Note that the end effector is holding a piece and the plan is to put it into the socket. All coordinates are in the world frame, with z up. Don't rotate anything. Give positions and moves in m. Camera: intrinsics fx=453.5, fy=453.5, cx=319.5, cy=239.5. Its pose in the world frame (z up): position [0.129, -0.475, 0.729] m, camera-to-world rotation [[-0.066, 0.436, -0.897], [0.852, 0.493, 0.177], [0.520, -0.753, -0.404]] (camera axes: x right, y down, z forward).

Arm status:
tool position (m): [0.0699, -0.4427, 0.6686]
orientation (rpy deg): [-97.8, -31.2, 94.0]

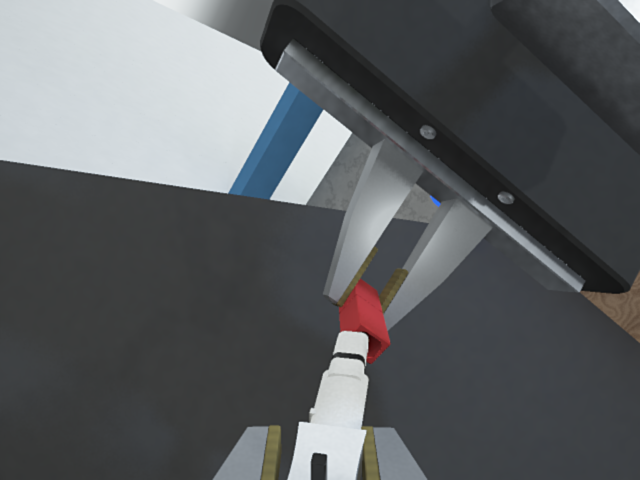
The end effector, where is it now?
[0.0699, -0.4427, 0.6686]
